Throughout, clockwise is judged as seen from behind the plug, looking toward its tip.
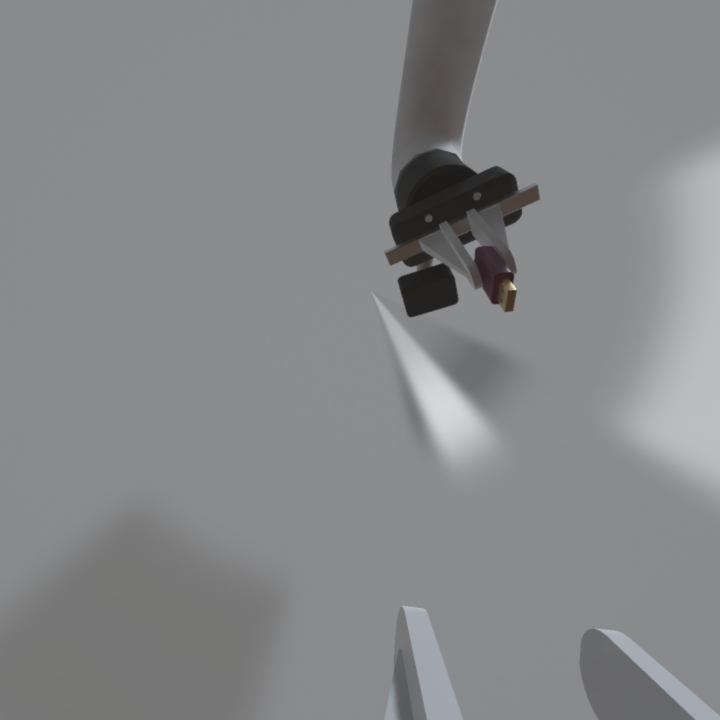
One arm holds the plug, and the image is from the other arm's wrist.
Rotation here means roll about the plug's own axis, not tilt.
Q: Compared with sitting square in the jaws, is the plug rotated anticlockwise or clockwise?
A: Anticlockwise
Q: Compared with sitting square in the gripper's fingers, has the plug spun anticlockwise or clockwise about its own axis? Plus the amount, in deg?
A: Anticlockwise, 18 degrees
